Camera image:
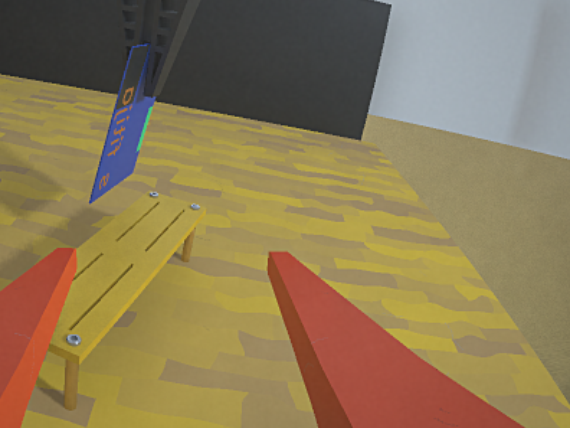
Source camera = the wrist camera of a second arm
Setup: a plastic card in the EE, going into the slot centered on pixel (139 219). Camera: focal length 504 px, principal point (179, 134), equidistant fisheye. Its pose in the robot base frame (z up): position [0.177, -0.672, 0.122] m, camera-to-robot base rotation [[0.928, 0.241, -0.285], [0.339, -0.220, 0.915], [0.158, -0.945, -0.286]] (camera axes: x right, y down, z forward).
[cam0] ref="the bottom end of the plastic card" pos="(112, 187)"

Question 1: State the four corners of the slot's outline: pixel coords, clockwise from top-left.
(115, 239), (157, 202), (159, 203), (118, 240)
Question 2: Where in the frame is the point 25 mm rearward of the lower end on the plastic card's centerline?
(123, 148)
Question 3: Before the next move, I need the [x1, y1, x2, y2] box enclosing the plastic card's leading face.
[89, 173, 131, 203]
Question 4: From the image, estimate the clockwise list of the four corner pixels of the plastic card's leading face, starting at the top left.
(89, 202), (130, 173), (131, 174), (91, 203)
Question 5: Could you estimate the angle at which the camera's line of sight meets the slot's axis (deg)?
63
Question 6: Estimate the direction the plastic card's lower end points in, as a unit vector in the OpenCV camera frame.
[-0.30, 0.89, 0.33]
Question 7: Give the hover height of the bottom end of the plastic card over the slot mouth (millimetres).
3.0
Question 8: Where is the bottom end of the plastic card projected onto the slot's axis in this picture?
(140, 214)
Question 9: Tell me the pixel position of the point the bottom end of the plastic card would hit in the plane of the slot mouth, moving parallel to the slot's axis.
(111, 192)
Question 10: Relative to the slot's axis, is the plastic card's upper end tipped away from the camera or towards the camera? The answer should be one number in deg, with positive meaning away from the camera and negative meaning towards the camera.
-4
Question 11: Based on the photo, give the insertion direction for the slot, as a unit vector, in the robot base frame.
[0.00, 0.00, -1.00]
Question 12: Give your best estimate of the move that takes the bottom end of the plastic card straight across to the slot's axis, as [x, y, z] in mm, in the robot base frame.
[27.1, -21.2, 0.0]
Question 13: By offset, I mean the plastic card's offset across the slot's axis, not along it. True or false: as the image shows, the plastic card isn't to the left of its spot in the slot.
False
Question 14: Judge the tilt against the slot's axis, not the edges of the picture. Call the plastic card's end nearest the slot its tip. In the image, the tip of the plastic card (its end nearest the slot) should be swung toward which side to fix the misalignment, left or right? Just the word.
right
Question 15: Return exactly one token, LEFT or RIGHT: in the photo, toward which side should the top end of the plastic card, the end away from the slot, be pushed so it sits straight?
LEFT
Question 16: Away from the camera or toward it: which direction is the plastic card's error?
Away from the camera.
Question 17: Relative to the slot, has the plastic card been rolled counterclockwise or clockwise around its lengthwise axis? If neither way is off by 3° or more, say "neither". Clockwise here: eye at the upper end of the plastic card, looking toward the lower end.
neither
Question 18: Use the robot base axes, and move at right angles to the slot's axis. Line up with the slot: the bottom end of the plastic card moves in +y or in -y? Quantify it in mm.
21.2 mm -y
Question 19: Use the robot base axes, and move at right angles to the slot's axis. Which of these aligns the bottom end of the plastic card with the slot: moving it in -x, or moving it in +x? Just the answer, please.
+x
